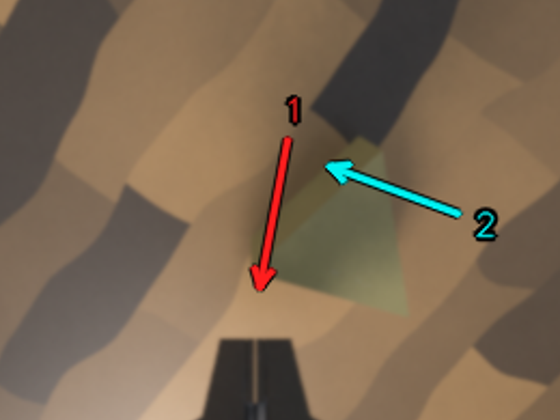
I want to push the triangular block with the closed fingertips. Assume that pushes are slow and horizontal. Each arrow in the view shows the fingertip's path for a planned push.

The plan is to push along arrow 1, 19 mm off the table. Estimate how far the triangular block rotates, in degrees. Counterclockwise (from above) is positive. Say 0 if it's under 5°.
30
